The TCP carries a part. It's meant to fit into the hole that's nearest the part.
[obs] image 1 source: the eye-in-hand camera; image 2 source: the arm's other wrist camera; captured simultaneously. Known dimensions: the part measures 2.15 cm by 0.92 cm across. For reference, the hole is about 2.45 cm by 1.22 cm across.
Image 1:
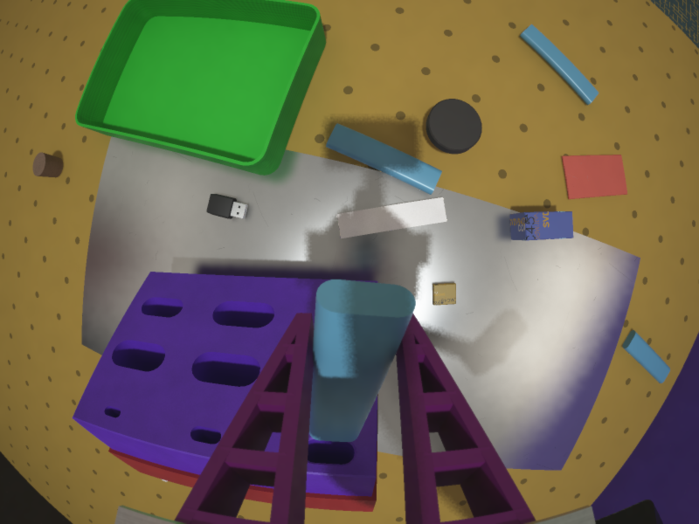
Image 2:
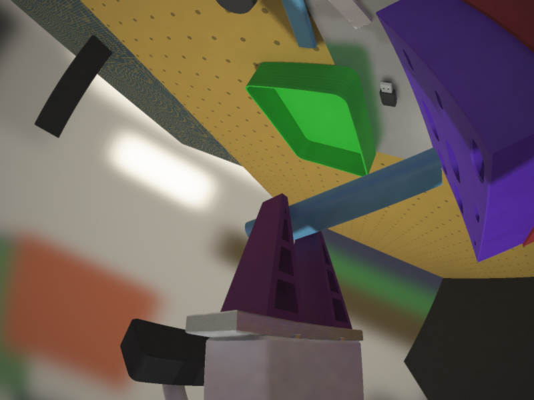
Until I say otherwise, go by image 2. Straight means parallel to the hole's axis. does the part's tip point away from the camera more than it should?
yes

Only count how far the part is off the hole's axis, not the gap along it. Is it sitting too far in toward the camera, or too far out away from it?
Too far in toward the camera

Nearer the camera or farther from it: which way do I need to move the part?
Farther from it.

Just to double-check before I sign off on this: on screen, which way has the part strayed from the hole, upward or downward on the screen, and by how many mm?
Upward, 5 mm

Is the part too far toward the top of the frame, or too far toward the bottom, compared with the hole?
Too far toward the top

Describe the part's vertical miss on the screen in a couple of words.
Too far up
